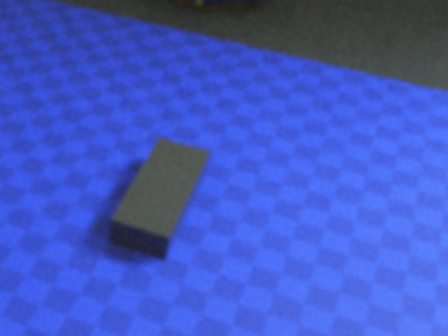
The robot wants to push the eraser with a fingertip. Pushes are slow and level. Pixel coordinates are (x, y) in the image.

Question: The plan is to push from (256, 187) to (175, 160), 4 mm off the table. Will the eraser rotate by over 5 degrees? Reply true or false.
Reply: true
